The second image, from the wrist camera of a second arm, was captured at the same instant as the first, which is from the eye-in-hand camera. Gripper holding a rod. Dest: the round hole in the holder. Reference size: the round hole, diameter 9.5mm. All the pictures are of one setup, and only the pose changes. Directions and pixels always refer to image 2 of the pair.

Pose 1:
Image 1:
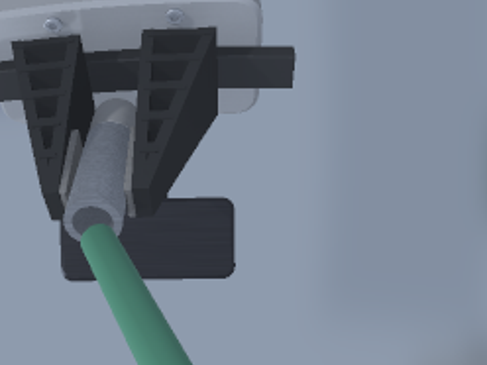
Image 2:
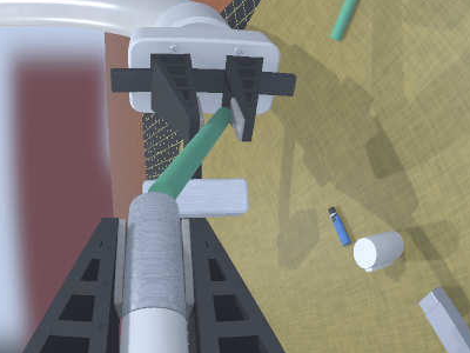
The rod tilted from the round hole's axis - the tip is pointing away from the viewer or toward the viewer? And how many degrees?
10 deg toward

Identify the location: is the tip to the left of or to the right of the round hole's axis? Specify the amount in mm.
1.9 mm right

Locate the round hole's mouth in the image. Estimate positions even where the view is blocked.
x=154, y=210

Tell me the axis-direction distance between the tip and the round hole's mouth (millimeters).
5.2

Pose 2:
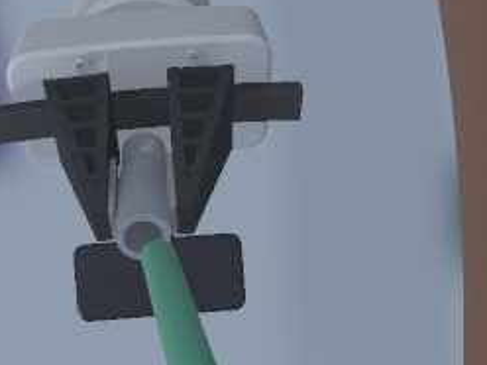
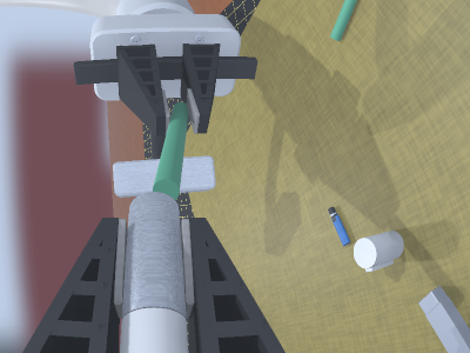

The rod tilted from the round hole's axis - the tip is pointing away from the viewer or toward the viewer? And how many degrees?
10 deg toward

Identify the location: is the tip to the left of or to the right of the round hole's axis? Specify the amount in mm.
3.4 mm right

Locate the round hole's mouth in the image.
x=154, y=210

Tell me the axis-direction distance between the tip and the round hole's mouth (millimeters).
9.4

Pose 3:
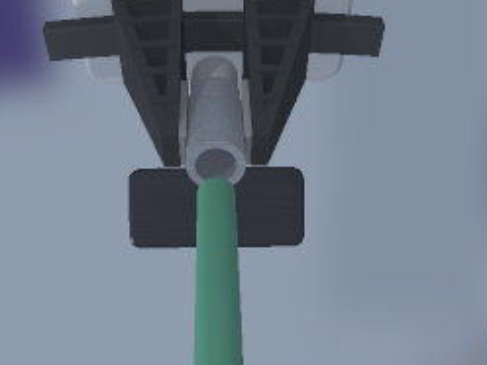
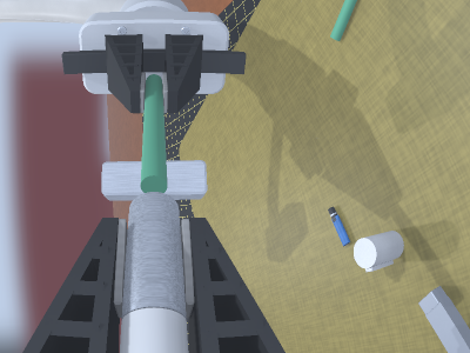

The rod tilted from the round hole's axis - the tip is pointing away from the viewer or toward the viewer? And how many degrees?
0 deg

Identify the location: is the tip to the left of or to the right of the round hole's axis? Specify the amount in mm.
0.0 mm

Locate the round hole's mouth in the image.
x=154, y=210

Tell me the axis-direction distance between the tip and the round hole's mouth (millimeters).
10.4

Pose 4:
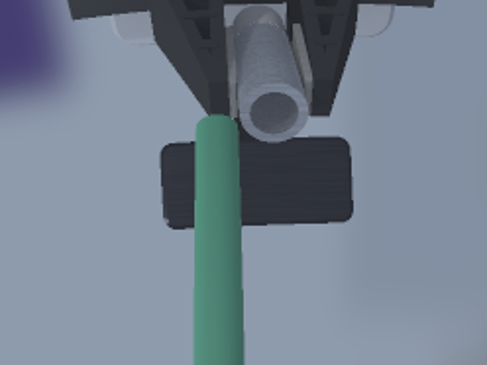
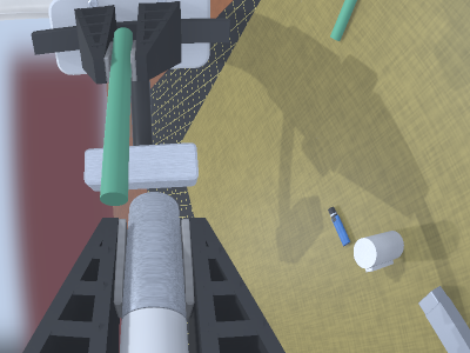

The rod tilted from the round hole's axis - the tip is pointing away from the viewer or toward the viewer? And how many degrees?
19 deg away

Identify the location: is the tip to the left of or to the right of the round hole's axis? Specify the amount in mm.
11.1 mm left

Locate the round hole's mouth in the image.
x=154, y=210

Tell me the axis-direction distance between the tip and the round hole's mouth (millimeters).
4.1

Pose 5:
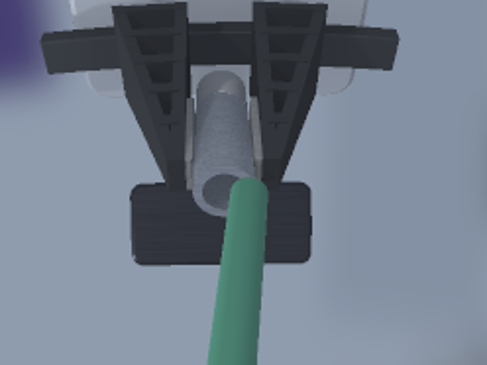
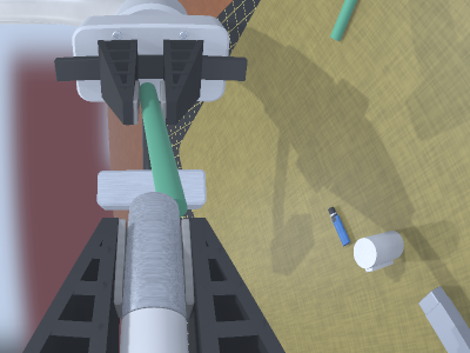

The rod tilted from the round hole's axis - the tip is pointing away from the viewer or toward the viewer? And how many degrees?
0 deg

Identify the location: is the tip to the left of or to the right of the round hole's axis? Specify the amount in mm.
5.2 mm right

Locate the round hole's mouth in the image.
x=154, y=210

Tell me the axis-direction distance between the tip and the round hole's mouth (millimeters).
0.6
